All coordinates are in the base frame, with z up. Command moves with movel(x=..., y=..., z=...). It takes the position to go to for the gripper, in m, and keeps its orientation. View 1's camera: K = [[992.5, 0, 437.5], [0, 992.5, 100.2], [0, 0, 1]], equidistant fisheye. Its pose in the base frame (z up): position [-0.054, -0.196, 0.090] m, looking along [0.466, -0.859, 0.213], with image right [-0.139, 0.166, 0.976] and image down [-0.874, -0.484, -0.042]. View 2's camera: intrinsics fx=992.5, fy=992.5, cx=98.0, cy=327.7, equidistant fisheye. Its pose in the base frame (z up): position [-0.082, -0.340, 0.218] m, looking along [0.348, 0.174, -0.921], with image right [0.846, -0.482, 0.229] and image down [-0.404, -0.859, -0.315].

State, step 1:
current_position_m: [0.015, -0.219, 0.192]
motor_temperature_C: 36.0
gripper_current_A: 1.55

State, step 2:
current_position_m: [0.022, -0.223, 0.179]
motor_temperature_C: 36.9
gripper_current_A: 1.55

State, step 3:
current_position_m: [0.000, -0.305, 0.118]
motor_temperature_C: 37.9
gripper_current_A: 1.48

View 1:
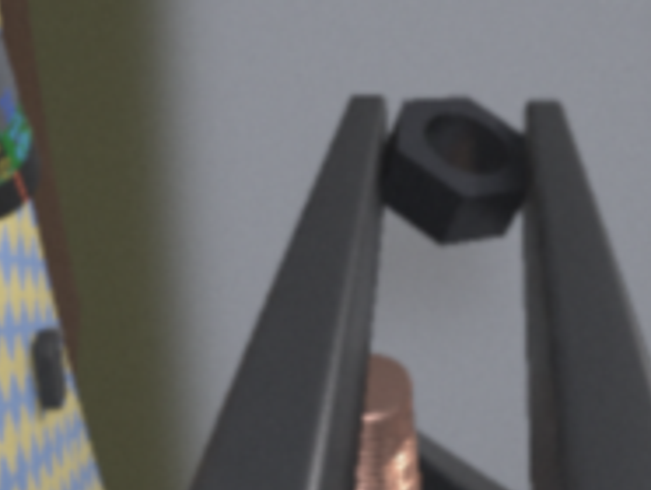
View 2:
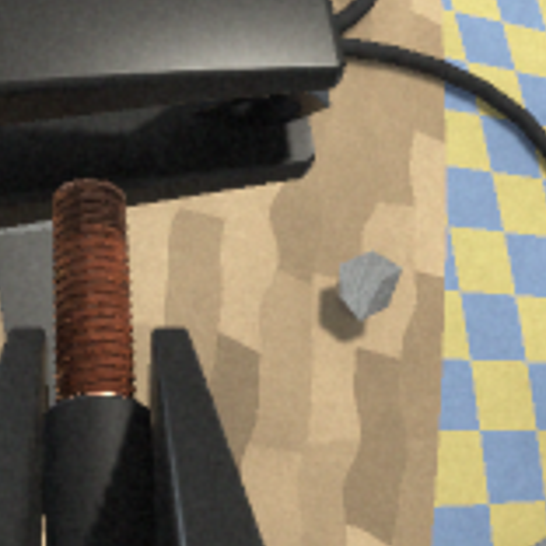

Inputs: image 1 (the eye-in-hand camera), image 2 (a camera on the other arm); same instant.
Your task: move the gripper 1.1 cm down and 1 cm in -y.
movel(x=0.000, y=-0.315, z=0.107)
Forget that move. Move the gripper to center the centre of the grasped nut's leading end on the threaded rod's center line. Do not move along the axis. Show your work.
Now at [0.000, -0.305, 0.118]
Move by [-0.019, 0.009, -0.013]
x: 0.000 - 0.019 = -0.019
y: -0.305 + 0.009 = -0.296
z: 0.118 - 0.013 = 0.105
So: movel(x=-0.019, y=-0.296, z=0.105)
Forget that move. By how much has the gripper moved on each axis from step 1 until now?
[-0.015, -0.086, -0.074]
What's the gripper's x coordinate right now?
0.000
